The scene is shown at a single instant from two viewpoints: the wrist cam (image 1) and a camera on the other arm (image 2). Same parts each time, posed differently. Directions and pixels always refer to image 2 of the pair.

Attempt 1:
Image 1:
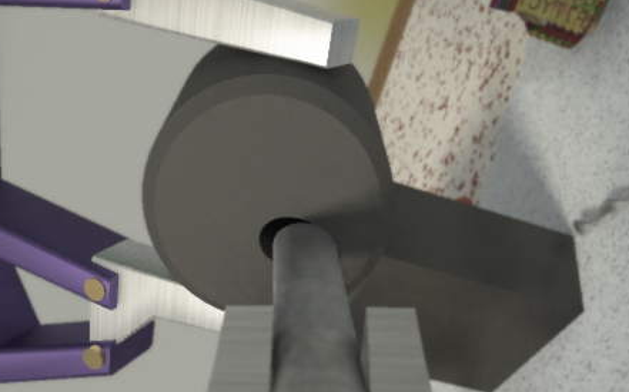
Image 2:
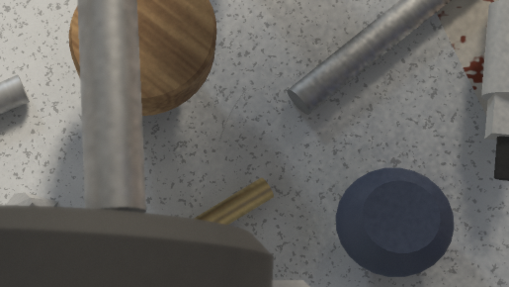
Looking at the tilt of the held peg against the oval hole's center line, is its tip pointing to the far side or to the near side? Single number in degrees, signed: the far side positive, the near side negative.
-1
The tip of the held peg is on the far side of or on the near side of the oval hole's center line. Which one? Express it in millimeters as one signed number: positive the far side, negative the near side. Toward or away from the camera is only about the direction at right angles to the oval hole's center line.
2
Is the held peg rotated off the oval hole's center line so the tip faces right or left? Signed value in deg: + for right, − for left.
6
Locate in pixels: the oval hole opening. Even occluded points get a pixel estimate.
(123,233)
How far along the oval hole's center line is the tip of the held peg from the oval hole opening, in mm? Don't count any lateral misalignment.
3 mm

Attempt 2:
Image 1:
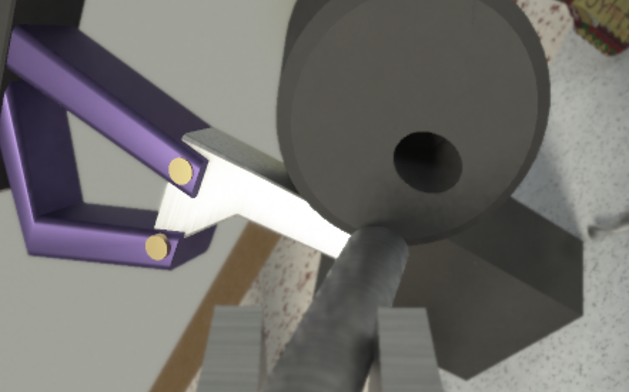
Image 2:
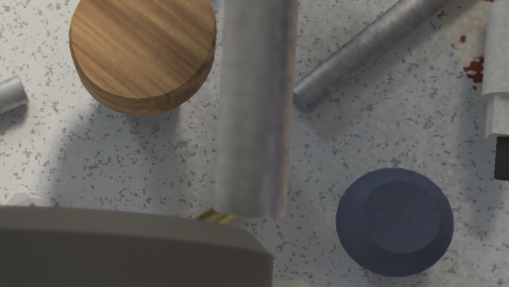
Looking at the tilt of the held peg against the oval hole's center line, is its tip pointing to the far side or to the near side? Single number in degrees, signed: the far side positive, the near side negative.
14
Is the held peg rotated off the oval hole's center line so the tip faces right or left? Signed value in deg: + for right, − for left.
1
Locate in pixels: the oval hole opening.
(123,233)
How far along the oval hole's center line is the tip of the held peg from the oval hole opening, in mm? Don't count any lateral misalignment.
3 mm

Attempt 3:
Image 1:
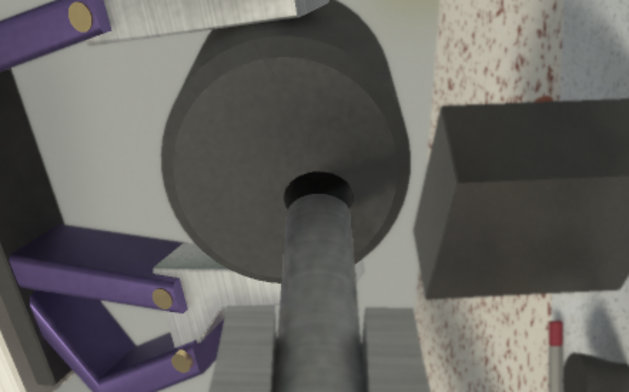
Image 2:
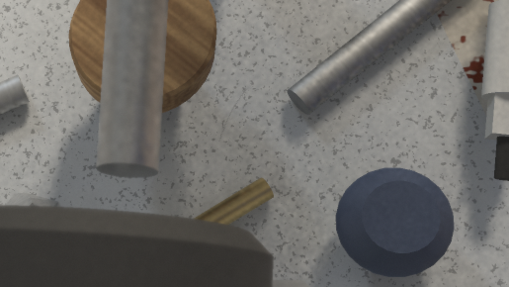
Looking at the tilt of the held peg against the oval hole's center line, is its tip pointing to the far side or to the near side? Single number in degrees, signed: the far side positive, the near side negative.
0
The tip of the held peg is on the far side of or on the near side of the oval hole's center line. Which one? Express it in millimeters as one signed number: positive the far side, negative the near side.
0
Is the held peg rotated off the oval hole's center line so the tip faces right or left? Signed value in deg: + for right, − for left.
0
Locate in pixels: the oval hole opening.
(123,233)
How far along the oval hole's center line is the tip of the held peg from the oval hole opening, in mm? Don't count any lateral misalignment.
8 mm

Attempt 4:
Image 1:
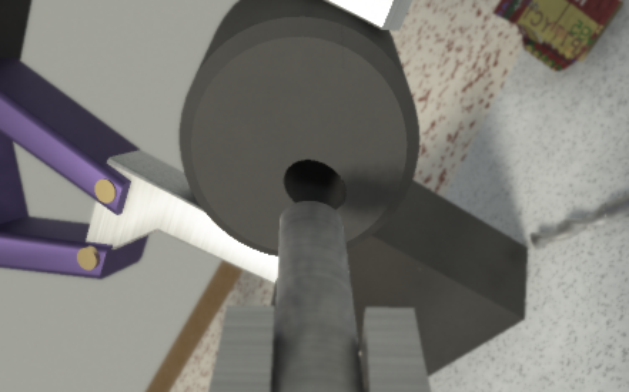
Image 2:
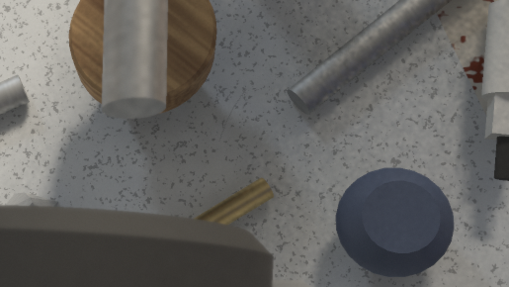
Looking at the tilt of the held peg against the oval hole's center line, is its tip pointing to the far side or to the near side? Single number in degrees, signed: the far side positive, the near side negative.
0
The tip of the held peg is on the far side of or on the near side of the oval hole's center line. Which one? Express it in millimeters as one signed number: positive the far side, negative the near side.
0
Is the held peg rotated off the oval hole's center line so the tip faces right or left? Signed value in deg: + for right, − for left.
2
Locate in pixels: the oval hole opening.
(123,233)
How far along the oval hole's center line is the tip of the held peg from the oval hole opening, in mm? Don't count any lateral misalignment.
15 mm

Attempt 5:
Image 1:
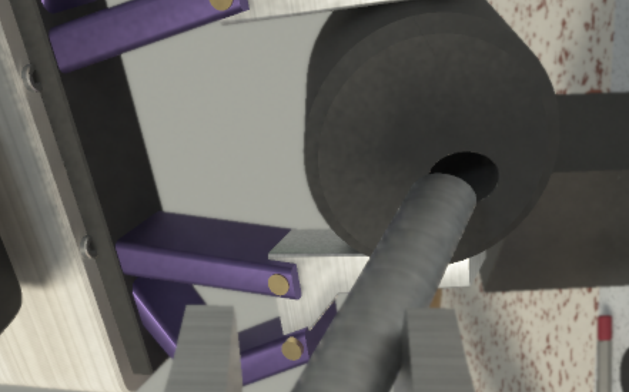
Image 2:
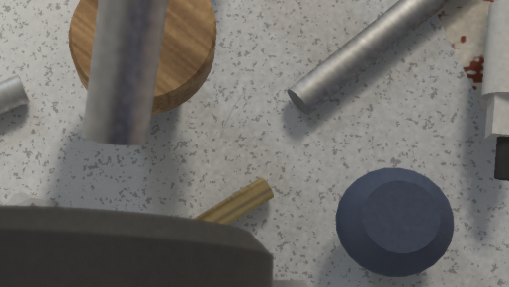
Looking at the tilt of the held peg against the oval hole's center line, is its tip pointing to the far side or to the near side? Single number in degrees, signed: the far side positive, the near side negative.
21
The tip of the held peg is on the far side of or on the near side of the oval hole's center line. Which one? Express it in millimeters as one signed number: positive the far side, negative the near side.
-5
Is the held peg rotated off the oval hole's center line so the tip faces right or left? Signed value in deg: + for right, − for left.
-4
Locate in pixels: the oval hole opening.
(123,233)
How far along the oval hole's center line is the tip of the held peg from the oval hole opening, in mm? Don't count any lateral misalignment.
11 mm

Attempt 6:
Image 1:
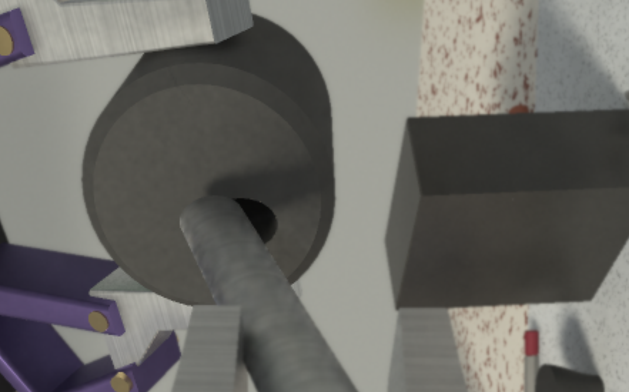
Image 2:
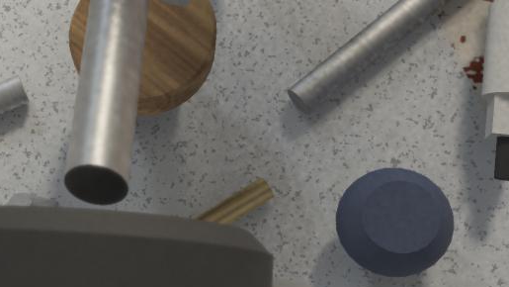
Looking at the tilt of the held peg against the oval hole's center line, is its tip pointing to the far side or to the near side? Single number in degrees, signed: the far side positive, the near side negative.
-18
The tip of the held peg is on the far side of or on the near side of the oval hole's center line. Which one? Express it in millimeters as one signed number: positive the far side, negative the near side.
-4
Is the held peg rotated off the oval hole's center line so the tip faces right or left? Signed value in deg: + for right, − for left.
-3
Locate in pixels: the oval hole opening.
(123,233)
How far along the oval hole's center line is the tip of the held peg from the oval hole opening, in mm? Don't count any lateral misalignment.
5 mm
